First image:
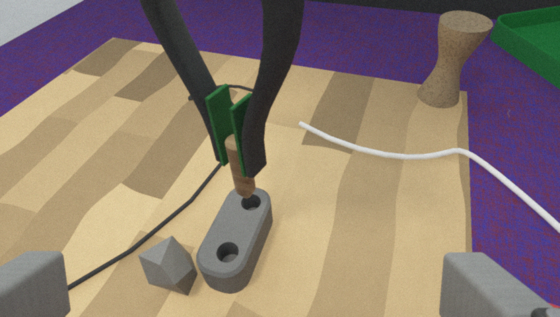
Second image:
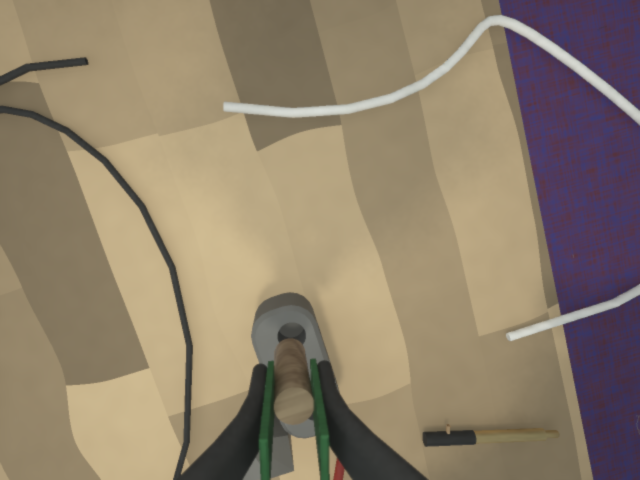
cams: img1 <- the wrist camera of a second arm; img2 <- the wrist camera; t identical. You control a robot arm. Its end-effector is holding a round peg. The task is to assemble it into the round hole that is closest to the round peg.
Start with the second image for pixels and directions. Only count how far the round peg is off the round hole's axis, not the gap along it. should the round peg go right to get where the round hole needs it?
yes

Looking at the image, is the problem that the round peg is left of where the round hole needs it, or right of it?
It's left of it.

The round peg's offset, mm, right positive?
-1.2 mm

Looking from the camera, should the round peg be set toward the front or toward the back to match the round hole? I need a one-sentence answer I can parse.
It should be set toward the front.

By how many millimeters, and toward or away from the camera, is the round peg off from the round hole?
1.0 mm away from the camera.
